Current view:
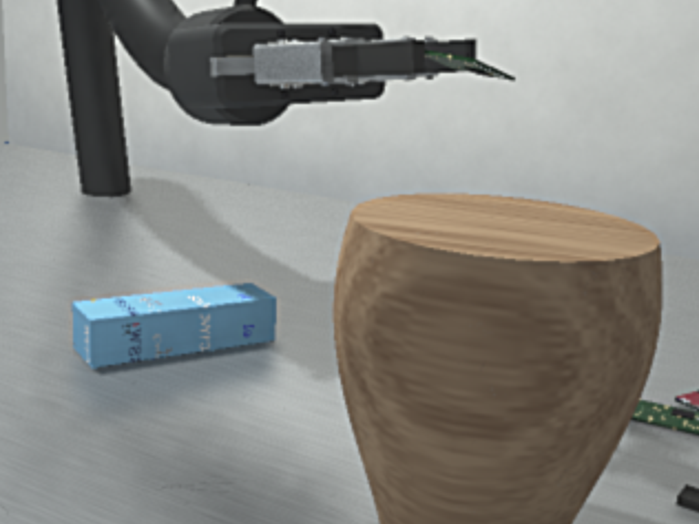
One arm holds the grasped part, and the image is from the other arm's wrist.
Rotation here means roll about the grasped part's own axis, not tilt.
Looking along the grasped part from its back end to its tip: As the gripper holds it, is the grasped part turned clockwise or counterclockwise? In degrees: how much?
counterclockwise, 19.1°
